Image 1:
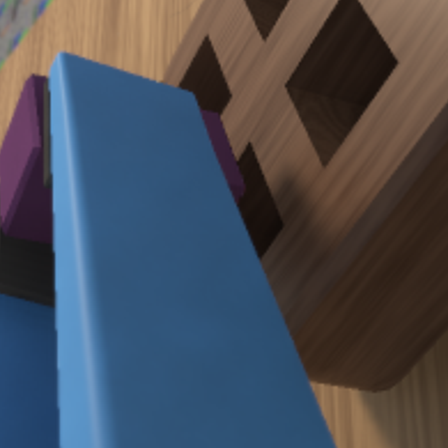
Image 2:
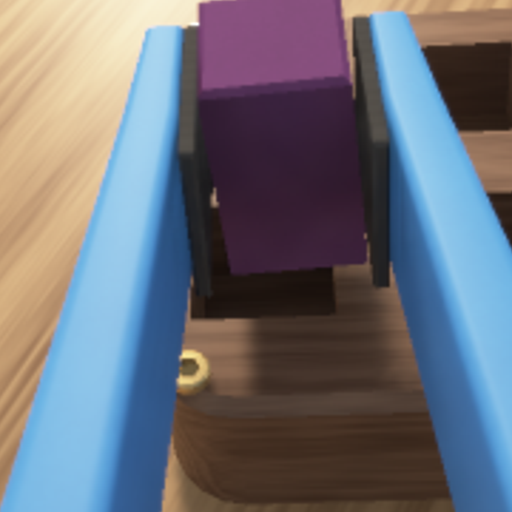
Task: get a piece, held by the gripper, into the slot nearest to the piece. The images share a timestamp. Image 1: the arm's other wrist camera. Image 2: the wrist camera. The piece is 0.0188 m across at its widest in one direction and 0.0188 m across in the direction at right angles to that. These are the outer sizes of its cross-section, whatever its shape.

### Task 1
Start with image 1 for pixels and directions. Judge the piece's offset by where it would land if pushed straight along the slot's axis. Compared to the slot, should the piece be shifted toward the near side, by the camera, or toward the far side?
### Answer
Toward the far side, 3 mm.

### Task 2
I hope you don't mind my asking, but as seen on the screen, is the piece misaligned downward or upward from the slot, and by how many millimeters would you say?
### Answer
Upward, 5 mm

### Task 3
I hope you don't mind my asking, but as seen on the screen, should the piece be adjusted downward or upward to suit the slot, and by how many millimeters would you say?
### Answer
Downward, 5 mm

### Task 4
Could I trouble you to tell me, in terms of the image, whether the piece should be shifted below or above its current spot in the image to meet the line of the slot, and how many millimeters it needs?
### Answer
Below, 5 mm

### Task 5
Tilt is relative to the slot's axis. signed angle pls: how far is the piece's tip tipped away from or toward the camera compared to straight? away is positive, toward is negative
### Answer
-2°
